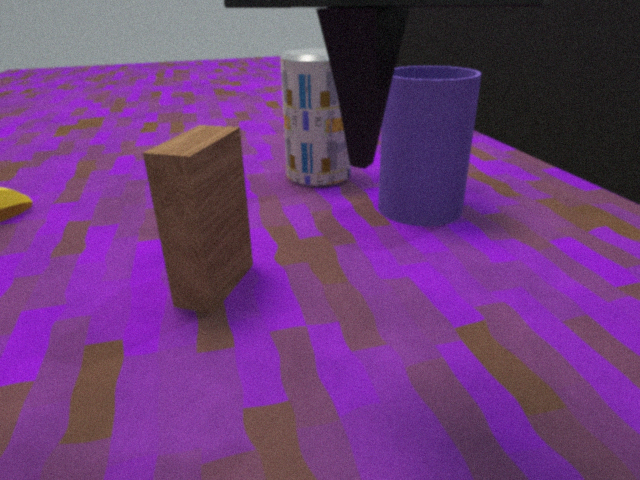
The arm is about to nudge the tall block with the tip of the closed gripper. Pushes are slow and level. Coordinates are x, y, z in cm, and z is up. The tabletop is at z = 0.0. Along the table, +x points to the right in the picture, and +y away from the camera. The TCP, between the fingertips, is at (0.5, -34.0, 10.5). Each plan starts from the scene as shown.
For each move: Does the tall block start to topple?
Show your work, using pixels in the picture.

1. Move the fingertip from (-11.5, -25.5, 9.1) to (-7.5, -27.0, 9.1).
Center of mass: (206, 217)
Path: (147, 145) to (208, 151)
The push is 9.1 cm up, and the edge of the base is 1.4 cm past the center of mass.
Tipping takes table friction over about 0.2, and most tables have more.
Answer: Yes.

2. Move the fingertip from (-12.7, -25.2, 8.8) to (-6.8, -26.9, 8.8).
Center of mass: (206, 217)
Path: (129, 149) to (222, 156)
The push is 8.8 cm up, and the edge of the base is 1.4 cm past the center of mass.
Tipping takes table friction over about 0.2, and most tables have more.
Answer: Yes.
